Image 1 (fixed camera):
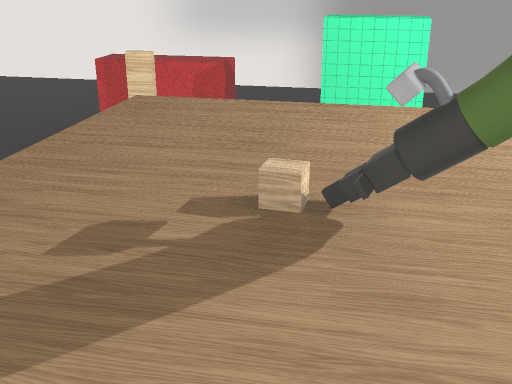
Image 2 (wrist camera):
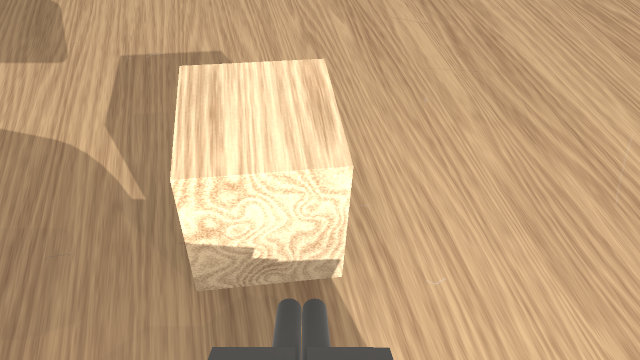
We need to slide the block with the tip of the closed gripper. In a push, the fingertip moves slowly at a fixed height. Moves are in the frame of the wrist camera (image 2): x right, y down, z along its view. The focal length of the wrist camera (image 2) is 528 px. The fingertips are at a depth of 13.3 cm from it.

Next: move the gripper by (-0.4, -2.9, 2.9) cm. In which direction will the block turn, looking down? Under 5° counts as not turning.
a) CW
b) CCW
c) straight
b

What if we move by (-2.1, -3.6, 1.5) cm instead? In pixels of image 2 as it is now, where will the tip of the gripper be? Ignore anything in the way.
(229, 197)

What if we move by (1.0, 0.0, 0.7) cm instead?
(339, 334)
